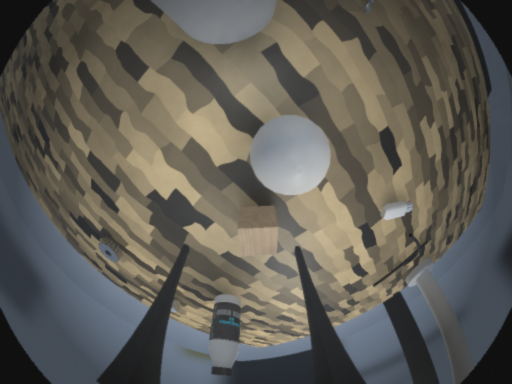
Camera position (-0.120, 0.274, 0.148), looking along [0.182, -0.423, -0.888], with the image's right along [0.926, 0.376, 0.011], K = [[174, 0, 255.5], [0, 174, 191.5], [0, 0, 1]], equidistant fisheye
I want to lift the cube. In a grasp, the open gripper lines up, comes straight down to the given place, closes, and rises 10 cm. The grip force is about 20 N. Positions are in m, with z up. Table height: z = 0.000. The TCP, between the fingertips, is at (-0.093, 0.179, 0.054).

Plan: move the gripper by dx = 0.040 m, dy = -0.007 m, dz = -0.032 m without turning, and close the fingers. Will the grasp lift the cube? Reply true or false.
true

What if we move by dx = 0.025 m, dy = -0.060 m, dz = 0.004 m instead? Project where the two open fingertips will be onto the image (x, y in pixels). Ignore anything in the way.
(204, 292) and (286, 293)

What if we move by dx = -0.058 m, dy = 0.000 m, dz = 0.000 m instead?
(127, 221) and (222, 227)

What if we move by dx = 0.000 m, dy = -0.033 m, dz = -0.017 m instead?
(189, 255) and (274, 258)

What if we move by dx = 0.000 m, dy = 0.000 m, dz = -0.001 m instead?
(189, 246) and (294, 247)

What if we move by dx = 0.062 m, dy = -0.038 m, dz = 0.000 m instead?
(245, 288) and (325, 283)

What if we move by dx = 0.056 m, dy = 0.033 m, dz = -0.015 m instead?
(269, 227) and (359, 223)

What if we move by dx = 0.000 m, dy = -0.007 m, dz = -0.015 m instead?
(192, 240) and (287, 242)

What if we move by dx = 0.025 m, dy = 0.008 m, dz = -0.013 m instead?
(222, 239) and (320, 237)
